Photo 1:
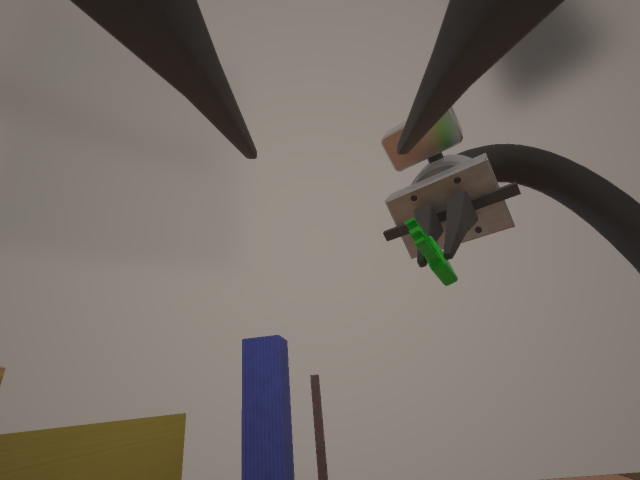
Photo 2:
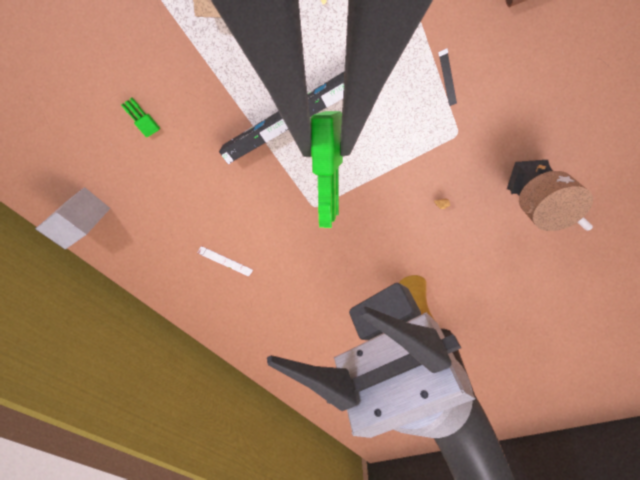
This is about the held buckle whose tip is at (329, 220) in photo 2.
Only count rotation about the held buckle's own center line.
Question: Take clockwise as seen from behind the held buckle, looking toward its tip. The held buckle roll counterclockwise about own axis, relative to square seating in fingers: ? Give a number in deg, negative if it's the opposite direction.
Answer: -13
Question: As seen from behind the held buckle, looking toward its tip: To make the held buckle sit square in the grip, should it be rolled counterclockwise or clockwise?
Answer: counterclockwise
